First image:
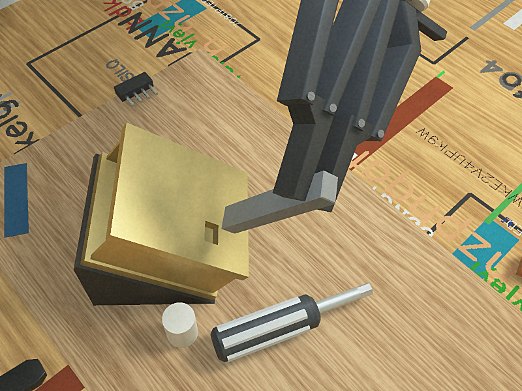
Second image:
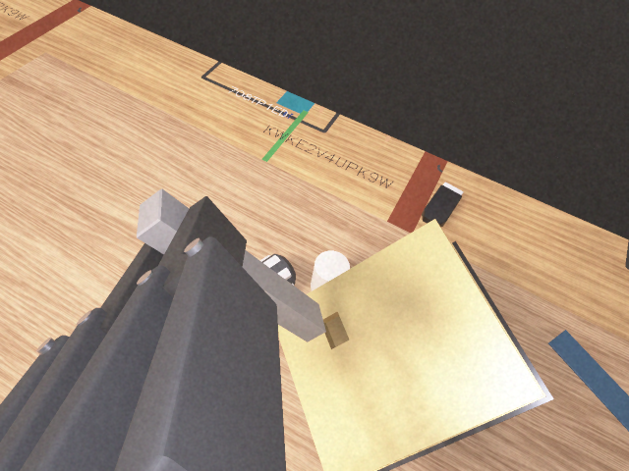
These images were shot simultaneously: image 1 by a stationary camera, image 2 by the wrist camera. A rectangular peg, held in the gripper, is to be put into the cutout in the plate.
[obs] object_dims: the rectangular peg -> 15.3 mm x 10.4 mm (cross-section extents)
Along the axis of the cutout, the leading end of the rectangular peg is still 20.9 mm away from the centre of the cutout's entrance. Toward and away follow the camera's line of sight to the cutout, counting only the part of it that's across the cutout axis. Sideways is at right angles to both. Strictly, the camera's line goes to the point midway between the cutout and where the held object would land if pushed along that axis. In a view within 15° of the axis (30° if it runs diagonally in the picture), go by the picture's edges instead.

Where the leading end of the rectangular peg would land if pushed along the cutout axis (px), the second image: (333, 329)
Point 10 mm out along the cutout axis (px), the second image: (325, 327)

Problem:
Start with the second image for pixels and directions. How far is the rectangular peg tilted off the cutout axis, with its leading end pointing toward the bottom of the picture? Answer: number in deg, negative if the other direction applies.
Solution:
11

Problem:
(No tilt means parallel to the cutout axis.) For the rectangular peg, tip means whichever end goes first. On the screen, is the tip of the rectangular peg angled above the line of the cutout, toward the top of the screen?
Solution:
No
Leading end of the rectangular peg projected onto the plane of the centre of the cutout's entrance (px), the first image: (212, 233)

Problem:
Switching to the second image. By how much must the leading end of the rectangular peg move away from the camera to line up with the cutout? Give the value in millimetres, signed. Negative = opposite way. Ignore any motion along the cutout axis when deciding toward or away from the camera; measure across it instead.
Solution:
-0.7
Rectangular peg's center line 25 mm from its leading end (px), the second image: (281, 301)
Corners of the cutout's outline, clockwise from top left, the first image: (205, 220), (218, 225), (218, 245), (204, 240)

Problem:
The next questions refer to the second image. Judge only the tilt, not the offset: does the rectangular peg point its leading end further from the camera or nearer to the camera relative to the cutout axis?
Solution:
Nearer

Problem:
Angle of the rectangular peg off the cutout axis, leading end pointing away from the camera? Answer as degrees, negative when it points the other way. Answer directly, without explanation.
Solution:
-11
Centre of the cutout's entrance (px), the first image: (211, 232)
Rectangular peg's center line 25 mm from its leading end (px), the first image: (251, 212)
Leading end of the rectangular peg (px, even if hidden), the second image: (313, 323)
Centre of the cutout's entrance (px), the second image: (334, 330)
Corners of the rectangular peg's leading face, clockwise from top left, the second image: (303, 315), (318, 306), (325, 331), (308, 341)
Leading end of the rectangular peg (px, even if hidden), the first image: (229, 220)
